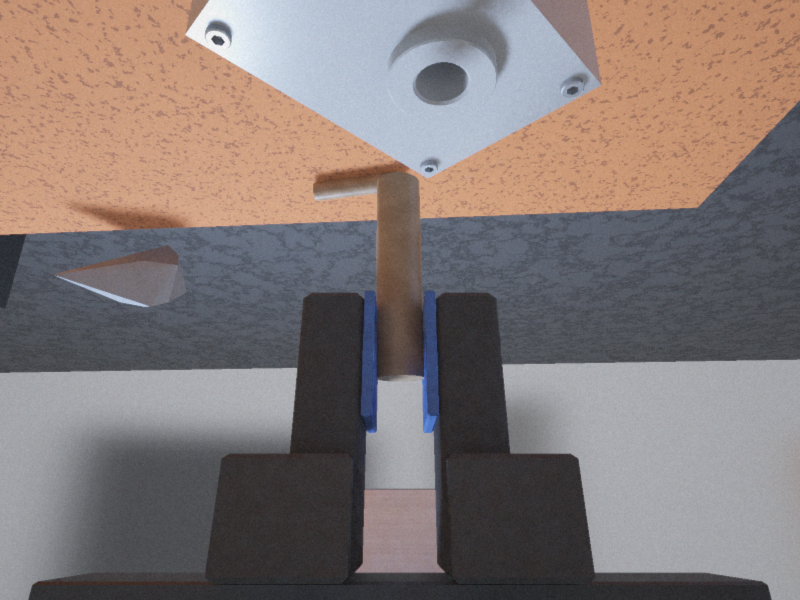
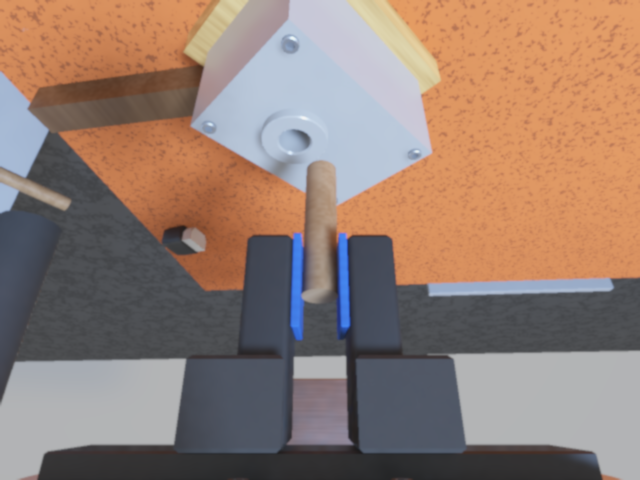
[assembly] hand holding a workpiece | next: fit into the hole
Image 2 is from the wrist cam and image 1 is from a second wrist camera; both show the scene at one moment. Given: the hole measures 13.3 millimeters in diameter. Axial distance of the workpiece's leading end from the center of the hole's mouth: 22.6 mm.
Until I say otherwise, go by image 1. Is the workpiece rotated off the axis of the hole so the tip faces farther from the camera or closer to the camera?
Closer
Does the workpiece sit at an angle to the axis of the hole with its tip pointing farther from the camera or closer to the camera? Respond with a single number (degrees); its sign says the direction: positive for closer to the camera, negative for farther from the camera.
3
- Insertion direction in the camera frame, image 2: [0.00, -0.87, 0.49]
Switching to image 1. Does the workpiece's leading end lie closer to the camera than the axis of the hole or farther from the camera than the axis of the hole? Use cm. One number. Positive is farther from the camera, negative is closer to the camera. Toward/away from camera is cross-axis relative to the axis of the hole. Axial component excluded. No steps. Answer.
0.86
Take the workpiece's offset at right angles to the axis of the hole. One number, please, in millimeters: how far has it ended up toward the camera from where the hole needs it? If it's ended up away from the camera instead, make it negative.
-8.6 mm
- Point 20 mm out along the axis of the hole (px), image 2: (292, 180)
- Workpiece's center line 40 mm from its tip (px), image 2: (319, 268)
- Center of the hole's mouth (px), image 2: (294, 142)
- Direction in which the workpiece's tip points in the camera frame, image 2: [0.01, -0.85, 0.53]
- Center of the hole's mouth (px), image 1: (441, 85)
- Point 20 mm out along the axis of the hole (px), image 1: (444, 152)
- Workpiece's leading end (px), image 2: (321, 170)
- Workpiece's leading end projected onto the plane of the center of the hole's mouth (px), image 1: (398, 110)
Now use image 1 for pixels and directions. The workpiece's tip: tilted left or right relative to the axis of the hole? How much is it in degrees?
Left, 1 deg
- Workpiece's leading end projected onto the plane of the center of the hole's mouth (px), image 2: (321, 125)
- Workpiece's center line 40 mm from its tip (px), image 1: (400, 338)
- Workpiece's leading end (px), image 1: (398, 183)
